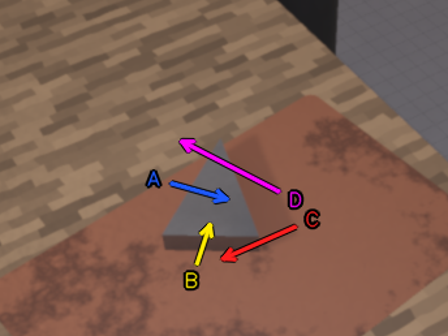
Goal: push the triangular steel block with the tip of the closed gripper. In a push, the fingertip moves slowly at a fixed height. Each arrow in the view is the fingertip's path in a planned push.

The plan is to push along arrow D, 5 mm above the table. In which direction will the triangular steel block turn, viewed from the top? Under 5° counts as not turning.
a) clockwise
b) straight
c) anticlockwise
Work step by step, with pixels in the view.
The push goes from (278, 191) to (181, 141).
In the view, it goes mostly left.
The center of mass is at (214, 208). Projected to the push's height, it's at (215, 212).
The push's line passes above the center of mass.
Pushing left, above the center of mass, turns it counterclockwise.
Answer: c
